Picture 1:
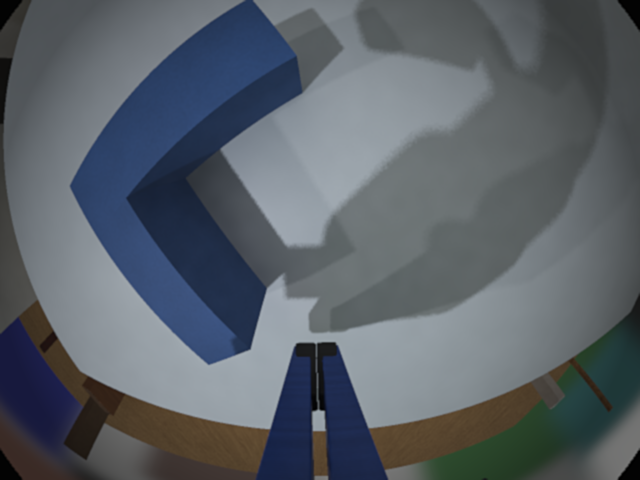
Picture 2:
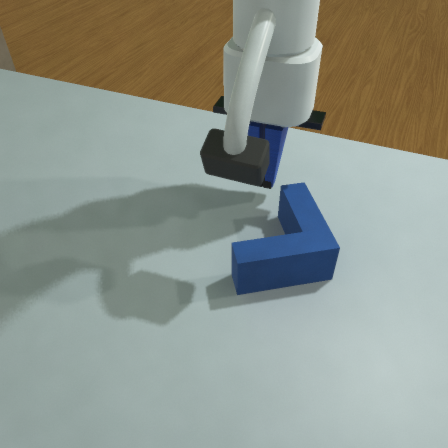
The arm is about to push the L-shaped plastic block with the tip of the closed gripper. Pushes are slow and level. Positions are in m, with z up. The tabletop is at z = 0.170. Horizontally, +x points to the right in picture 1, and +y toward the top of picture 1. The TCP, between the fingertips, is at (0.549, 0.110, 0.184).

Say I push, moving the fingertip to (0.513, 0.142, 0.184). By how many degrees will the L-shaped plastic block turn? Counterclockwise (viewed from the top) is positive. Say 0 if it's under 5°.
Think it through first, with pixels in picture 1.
The push goes from (316, 352) to (216, 287).
In picture 1, it goes mostly left.
The center of mass is at (180, 192). Projected to the push's height, it's at (184, 190).
The push's line passes below the center of mass.
Pushing left, below the center of mass, turns it clockwise.
Answer: -16
